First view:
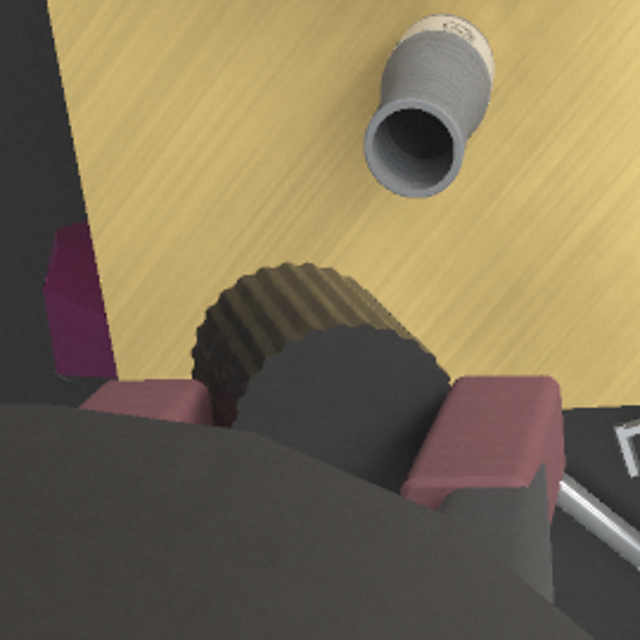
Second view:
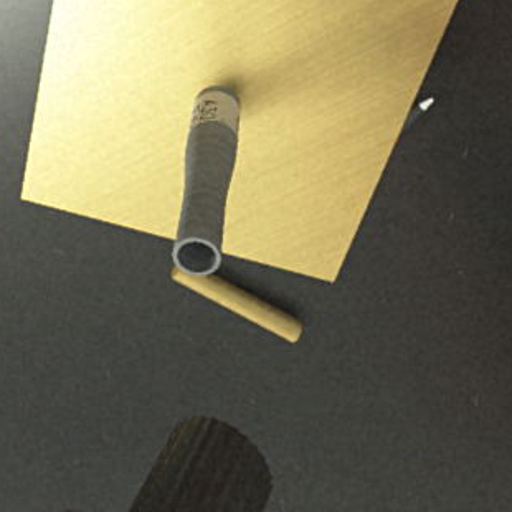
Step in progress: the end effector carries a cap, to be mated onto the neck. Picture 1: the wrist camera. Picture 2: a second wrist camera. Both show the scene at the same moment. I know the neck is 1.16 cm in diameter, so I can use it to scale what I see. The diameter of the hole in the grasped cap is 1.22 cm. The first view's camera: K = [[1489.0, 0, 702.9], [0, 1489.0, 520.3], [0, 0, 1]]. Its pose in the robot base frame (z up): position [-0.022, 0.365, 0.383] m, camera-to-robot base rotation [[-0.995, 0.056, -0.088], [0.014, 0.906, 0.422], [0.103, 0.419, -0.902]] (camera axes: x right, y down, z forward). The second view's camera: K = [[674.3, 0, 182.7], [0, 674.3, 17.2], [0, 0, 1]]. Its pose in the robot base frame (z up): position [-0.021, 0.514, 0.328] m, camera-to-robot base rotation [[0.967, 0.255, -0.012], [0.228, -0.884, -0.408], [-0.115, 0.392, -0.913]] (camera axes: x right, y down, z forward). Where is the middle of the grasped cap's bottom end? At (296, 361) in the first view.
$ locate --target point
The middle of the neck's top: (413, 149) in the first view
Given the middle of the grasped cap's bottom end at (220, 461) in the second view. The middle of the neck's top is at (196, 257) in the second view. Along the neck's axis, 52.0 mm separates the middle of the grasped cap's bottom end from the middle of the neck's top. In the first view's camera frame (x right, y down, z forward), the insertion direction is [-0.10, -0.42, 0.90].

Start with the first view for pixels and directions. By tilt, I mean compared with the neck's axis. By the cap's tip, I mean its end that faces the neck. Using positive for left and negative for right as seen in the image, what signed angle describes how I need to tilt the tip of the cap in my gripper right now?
-20°
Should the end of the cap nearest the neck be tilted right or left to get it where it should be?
right
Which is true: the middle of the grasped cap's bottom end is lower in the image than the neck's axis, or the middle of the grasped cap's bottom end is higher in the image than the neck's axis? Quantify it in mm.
lower, 8 mm
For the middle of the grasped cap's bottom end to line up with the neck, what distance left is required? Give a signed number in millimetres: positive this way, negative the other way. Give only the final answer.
-7
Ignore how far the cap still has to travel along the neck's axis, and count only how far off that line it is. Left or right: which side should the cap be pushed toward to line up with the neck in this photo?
right
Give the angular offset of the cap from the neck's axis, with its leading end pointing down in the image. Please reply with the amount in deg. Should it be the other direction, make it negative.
1
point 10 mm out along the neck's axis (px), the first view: (407, 167)
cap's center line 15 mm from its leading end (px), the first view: (335, 415)
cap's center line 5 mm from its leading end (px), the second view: (208, 488)
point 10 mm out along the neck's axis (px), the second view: (192, 289)
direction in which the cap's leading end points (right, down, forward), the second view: [0.43, -0.29, 0.85]
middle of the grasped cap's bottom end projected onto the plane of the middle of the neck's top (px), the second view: (234, 239)
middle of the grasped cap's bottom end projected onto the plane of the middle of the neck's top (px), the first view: (359, 220)
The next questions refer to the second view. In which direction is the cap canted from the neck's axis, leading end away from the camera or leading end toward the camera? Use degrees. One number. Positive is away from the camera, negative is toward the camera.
3
